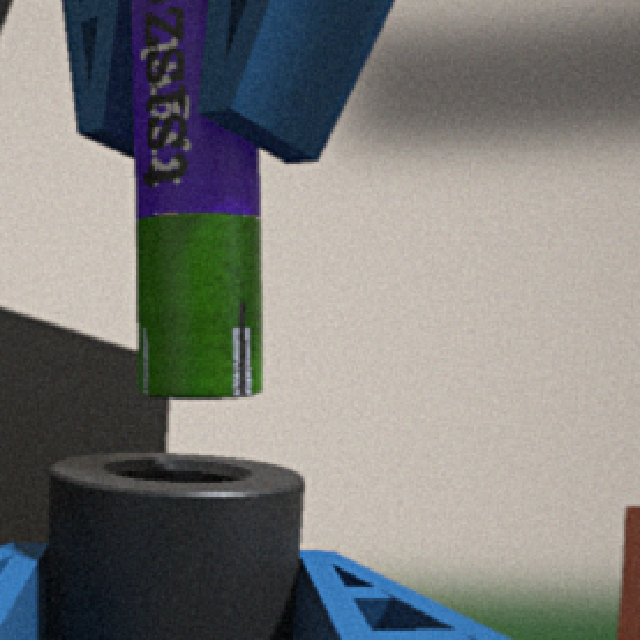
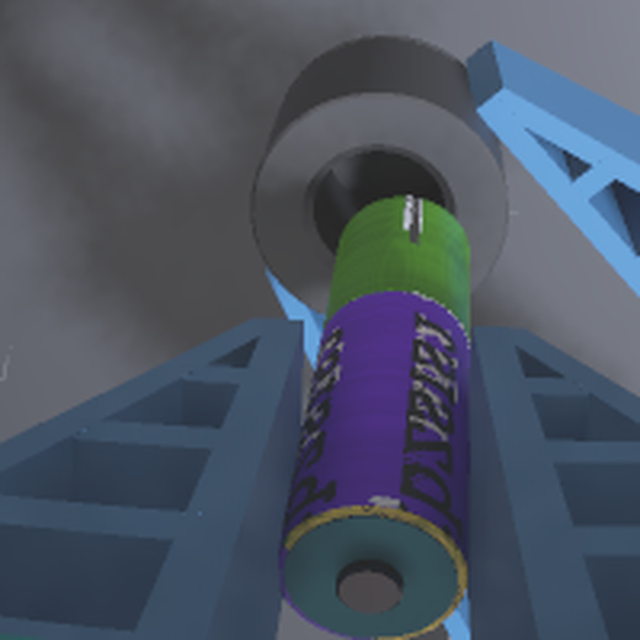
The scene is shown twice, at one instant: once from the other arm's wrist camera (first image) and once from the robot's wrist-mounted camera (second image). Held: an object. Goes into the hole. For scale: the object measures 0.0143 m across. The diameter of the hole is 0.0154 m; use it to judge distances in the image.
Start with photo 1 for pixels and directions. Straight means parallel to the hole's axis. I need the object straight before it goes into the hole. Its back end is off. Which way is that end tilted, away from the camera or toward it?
Toward the camera.
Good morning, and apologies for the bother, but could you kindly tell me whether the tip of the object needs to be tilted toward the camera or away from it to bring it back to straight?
Toward
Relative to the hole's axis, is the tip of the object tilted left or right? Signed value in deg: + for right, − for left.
+3
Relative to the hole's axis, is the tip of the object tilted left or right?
Right
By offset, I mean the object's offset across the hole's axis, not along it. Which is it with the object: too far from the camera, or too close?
Too close to the camera, 2 mm.
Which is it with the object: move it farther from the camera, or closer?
Move it farther from the camera, 2 mm.
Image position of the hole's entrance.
x=177, y=470
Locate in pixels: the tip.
x=200, y=393
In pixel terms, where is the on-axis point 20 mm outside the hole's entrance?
x=184, y=298
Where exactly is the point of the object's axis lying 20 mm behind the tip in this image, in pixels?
x=198, y=217
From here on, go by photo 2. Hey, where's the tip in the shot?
x=404, y=254
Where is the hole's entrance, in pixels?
x=378, y=216
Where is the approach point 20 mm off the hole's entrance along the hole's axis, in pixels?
x=369, y=298
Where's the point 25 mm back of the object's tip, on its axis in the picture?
x=391, y=388
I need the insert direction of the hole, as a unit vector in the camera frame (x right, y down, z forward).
[0.10, -0.32, 0.94]
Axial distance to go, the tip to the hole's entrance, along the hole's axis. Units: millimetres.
9 mm
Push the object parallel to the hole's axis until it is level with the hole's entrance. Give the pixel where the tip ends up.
x=406, y=219
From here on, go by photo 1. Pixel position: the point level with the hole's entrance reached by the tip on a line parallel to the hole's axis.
x=197, y=473
